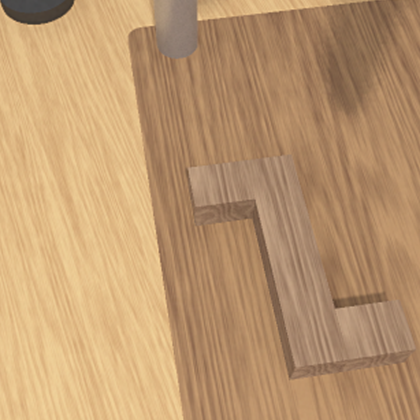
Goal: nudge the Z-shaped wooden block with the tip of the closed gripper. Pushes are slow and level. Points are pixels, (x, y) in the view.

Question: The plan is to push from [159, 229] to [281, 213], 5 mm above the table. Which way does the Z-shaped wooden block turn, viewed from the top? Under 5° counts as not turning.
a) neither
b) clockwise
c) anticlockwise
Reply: b
